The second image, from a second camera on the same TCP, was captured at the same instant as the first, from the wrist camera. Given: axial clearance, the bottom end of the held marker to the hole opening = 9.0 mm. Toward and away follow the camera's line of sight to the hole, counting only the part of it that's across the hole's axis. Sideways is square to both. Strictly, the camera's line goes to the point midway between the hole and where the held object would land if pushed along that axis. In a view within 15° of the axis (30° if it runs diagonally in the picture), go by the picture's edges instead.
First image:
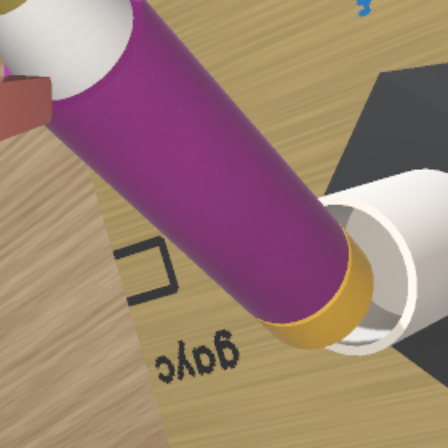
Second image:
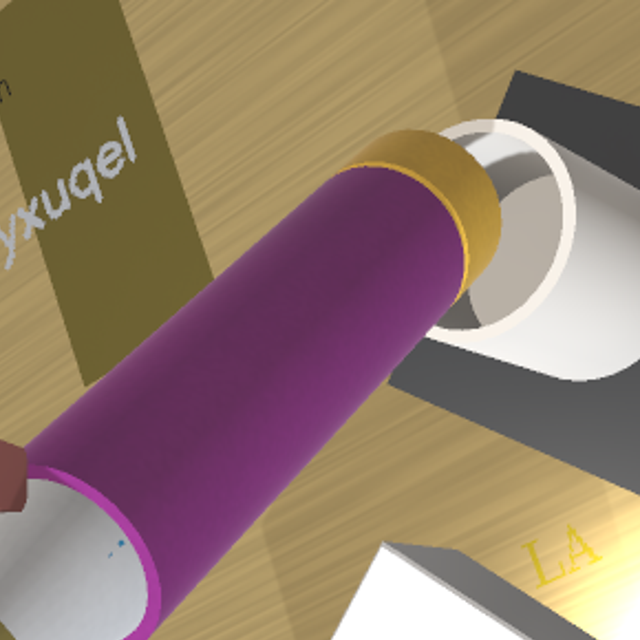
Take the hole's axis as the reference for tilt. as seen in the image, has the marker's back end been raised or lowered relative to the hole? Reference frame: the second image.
it's been lowered.
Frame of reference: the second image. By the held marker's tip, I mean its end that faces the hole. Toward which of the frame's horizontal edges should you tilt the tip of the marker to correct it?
Toward the bottom edge
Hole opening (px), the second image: [470, 231]
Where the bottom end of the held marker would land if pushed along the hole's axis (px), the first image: [347, 280]
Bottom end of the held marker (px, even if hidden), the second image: [424, 209]
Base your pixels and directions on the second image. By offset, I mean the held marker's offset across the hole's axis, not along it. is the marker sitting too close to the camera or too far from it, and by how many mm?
too far from the camera, 1 mm
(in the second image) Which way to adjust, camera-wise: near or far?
Near.
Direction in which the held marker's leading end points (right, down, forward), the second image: [0.52, -0.57, 0.63]
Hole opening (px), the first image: [343, 275]
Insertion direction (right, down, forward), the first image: [0.62, 0.00, 0.79]
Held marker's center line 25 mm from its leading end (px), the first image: [244, 216]
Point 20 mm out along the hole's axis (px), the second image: [377, 191]
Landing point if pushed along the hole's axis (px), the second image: [464, 226]
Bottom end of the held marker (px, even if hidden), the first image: [318, 292]
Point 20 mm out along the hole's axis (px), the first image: [274, 303]
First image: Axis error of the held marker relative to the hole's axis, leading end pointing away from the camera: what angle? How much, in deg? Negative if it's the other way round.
19
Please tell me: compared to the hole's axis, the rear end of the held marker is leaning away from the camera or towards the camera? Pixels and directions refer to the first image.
Towards
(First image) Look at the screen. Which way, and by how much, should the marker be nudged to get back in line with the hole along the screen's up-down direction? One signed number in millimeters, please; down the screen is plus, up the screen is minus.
-1 mm
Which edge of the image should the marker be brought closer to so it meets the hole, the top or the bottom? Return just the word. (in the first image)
top
